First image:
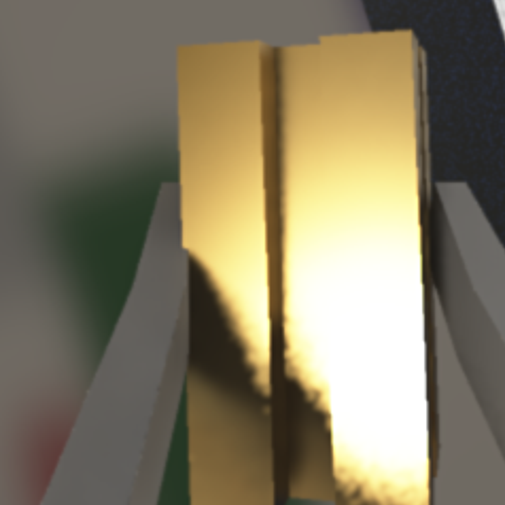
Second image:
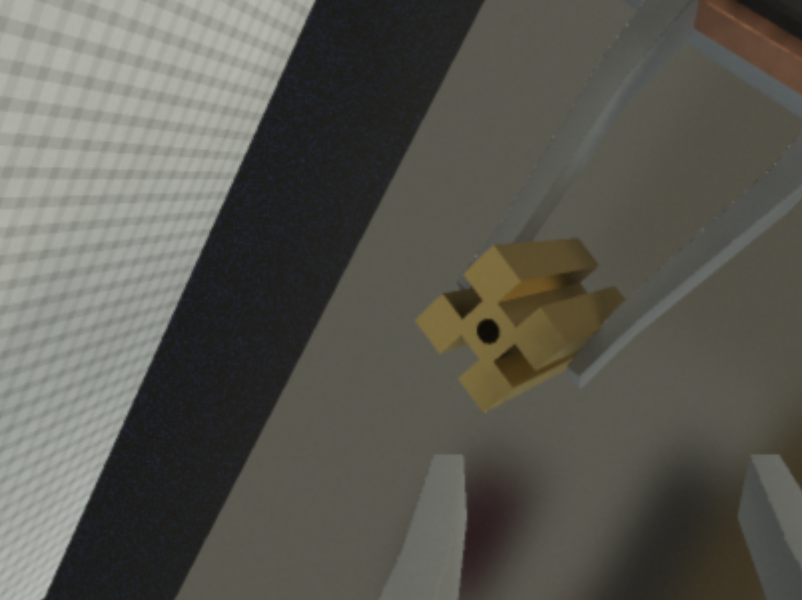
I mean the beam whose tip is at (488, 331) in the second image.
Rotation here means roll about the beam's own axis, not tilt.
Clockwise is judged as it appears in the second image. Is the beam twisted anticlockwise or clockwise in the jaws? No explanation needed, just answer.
Clockwise

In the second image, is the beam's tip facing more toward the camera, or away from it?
Toward

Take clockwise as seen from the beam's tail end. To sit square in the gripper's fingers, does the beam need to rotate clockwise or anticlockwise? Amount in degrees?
Clockwise, 17 degrees
